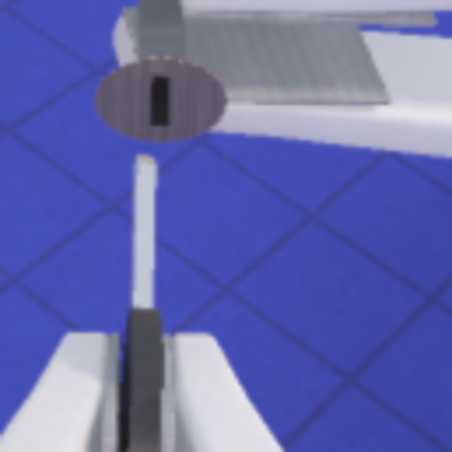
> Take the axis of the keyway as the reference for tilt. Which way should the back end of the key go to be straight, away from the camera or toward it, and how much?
Toward the camera, 2 degrees.

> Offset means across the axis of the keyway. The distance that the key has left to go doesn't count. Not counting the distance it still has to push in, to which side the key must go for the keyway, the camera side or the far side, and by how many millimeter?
To the camera side, 1.2 mm.

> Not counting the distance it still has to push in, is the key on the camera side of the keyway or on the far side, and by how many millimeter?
On the far side, 1.2 mm.

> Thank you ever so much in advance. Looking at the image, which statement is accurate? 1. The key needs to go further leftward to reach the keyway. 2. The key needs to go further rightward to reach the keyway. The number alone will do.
2

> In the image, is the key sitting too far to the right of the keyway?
No

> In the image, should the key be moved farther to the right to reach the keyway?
Yes
